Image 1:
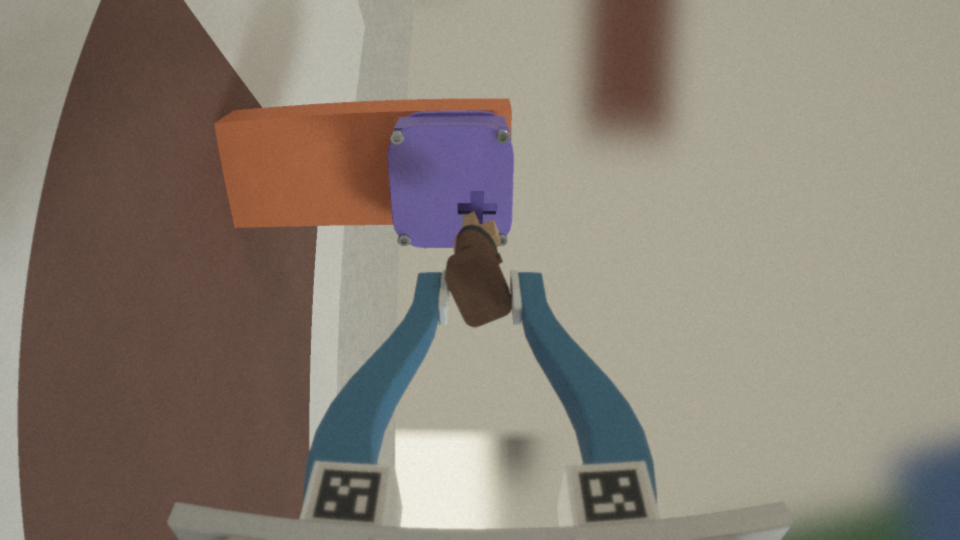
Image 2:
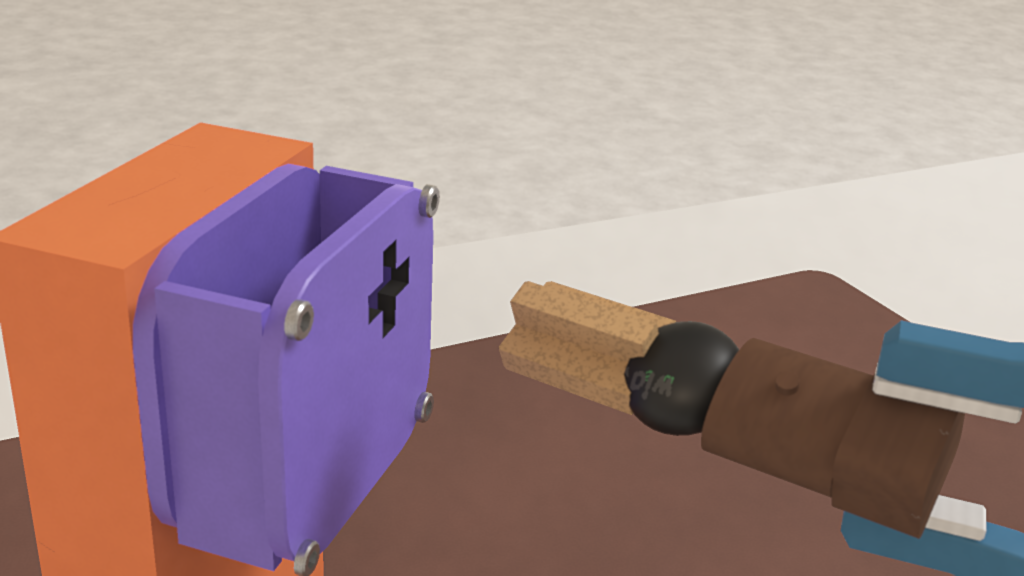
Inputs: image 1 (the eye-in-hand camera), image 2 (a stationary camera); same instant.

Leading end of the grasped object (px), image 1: (476, 232)
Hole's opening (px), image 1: (476, 208)
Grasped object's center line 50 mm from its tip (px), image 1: (477, 265)
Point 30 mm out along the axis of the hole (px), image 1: (476, 236)
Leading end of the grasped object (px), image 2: (525, 323)
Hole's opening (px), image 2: (389, 289)
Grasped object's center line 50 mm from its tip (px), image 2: (776, 409)
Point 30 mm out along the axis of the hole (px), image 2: (534, 320)
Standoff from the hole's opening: 29 mm
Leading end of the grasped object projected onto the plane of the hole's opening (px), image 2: (385, 293)
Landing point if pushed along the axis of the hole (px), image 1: (477, 205)
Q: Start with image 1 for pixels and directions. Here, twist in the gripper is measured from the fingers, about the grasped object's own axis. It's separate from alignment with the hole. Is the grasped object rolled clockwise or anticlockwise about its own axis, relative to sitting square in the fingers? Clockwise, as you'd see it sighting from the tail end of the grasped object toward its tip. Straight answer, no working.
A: Anticlockwise
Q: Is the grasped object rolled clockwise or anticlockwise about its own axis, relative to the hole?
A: Anticlockwise
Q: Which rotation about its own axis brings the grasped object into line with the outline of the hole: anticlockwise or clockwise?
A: Clockwise
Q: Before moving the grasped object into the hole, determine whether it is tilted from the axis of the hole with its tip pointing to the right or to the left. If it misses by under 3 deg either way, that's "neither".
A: neither
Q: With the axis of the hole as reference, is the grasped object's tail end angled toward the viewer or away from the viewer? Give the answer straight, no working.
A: Toward
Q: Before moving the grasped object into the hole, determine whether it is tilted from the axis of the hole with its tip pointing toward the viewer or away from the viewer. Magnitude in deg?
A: Away, 13 deg
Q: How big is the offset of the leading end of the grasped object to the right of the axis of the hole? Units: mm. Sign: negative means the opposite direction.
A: 0
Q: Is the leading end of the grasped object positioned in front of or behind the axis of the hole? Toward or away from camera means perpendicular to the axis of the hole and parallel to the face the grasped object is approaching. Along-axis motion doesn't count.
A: In front
